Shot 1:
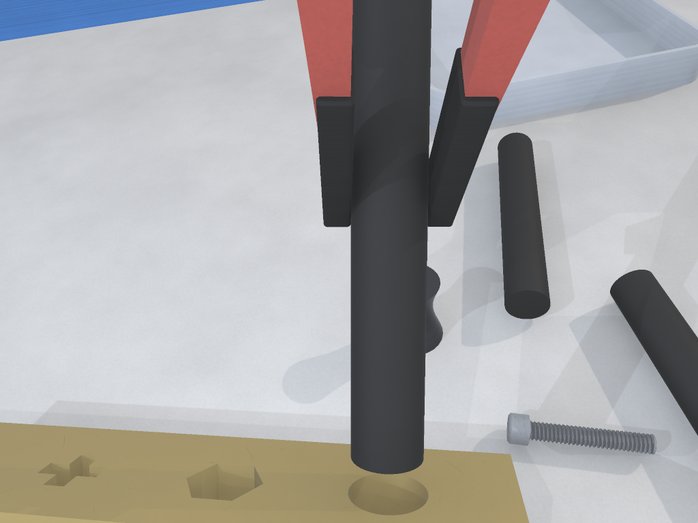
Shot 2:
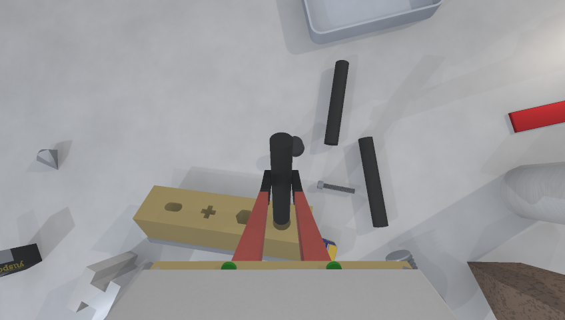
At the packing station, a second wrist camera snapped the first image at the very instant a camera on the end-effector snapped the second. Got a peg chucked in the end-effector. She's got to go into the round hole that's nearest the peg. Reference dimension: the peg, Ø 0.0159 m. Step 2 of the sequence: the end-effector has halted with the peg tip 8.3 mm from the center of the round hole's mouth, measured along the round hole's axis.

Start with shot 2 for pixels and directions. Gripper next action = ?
It's lined up and straight, so guide it straight in.
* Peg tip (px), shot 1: (387, 456)
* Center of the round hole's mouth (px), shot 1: (388, 493)
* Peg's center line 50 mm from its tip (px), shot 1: (389, 228)
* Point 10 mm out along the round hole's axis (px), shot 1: (388, 449)
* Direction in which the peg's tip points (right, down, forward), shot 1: [0.00, 0.99, 0.14]
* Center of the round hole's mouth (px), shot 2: (281, 222)
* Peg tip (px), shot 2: (281, 217)
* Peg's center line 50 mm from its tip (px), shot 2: (281, 185)
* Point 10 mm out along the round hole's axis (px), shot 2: (281, 216)
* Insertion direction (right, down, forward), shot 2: [0.00, 0.69, 0.72]
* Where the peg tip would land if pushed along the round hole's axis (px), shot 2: (281, 221)
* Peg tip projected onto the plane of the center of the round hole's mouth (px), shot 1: (386, 492)
